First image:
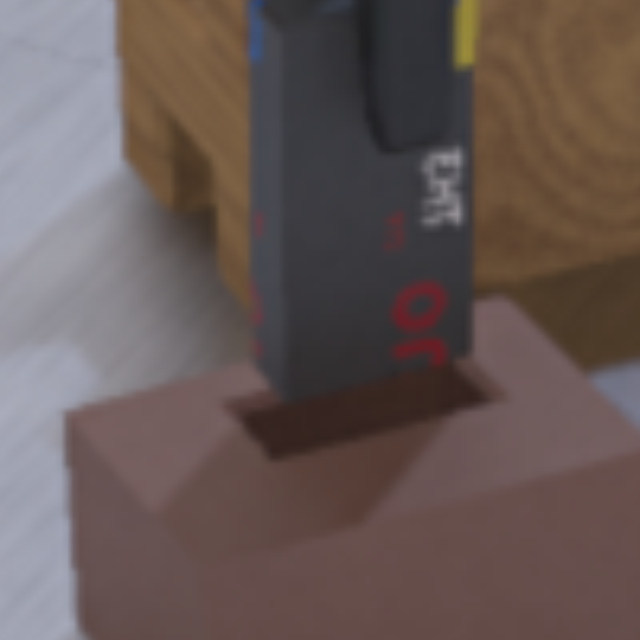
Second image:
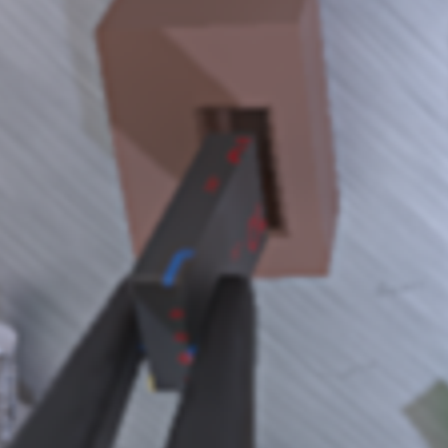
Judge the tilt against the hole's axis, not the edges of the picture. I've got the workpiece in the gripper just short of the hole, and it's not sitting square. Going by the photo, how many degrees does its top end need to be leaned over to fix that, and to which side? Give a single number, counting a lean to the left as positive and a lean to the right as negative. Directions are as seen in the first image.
2.0°
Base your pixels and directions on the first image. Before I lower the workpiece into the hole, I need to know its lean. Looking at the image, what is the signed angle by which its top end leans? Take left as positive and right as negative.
-2.0°
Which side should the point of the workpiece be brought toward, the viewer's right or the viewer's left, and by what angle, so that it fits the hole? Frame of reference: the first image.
The viewer's right, 2.0°
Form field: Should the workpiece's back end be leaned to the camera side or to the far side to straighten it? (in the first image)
The back end should be leaned 4.9° to the far side.
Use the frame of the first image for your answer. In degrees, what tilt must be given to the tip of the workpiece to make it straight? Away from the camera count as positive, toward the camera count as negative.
-4.9°
